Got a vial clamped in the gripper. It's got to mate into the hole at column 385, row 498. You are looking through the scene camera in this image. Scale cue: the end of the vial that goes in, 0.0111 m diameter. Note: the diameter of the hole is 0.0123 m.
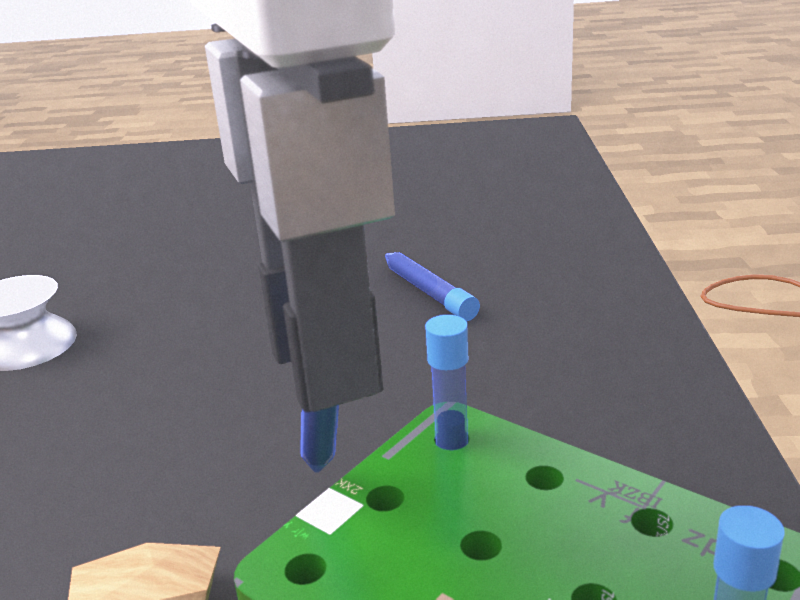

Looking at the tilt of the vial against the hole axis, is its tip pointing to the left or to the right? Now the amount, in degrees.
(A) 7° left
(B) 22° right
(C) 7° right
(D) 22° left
A
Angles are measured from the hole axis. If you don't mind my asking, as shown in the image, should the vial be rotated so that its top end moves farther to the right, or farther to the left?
Its top end should move 7° farther to the left.
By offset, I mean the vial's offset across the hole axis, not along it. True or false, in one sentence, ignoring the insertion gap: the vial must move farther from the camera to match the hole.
False, it must not move farther from the camera.
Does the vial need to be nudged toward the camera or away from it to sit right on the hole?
Toward it
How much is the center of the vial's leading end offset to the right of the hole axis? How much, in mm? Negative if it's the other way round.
-20.7
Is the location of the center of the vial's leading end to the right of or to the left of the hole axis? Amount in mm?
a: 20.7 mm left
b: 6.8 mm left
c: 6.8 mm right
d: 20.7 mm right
a
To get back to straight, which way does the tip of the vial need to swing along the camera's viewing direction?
Toward the camera
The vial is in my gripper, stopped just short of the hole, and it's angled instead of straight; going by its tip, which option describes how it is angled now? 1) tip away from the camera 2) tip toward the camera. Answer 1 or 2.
1
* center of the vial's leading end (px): [316, 469]
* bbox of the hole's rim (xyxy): [365, 485, 404, 511]
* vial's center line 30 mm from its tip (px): [320, 412]
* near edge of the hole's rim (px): [387, 511]
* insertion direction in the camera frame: [0.07, 0.88, 0.47]
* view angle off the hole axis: 49°
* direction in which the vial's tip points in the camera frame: [-0.10, 0.71, 0.70]
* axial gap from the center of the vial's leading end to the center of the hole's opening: 4.0 mm
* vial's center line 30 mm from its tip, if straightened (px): [305, 393]
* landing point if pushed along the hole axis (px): [318, 478]
